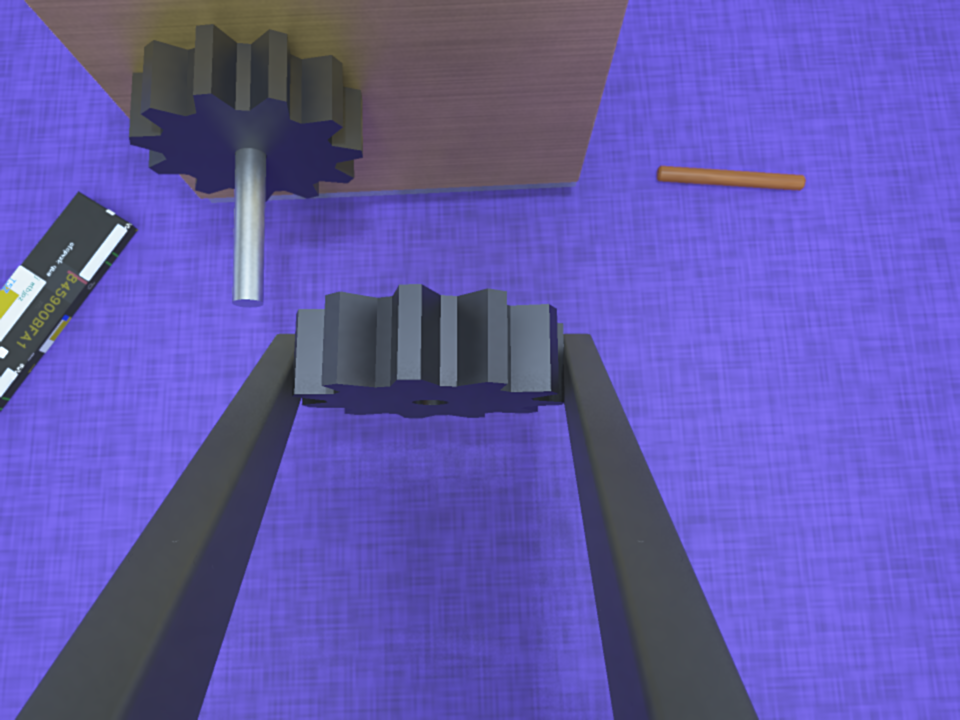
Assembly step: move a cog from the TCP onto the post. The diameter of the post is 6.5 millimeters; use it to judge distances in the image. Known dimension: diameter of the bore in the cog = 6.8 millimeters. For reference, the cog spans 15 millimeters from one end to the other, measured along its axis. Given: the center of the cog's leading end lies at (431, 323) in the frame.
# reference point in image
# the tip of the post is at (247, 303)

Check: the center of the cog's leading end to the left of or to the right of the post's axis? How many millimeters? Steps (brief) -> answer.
Leading end at (431, 323), post at (247, 303)
Gap along the axis ≈ 10.9 mm
Pushed straight on, it lands at (429, 268)
Its miss has a component of 181.4 px to the right
Scale that way ≈ 5.01 px/mm
Offset = 181.4 / 5.01 = 36.2 mm
So: 36.2 mm right

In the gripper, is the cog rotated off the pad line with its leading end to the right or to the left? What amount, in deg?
0°

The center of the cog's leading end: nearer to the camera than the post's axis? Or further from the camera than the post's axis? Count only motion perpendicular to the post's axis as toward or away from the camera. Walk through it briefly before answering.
Leading end at (431, 323), post at (247, 303)
Gap along the axis ≈ 10.9 mm
Pushed straight on, it lands at (429, 268)
Its miss has a component of 37.9 px nearer to the camera
Scale that way ≈ 1.51 px/mm
Offset = 37.9 / 1.51 = 25.1 mm
So: nearer

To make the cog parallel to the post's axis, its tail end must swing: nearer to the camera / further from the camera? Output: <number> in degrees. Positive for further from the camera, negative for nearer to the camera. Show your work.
Leading end at (431, 323)
10 mm back along its center line: (430, 375)
If it were straight, that would be at (433, 375)
The difference has a component of 0.2 px further from the camera
At about 1.24 px/mm, that's 0.2 / 1.24 = 0.2 mm
Its tail end leans asin(0.2 / 10) = 1° that way, so its leading end points nearer to the camera
So: -1

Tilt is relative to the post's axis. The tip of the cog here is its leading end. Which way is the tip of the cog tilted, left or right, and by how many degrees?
Right, 2 degrees
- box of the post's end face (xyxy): [231, 299, 263, 307]
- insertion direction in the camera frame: [-0.04, -0.98, 0.21]
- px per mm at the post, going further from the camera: 1.4
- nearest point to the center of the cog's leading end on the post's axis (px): (246, 353)
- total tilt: 3°
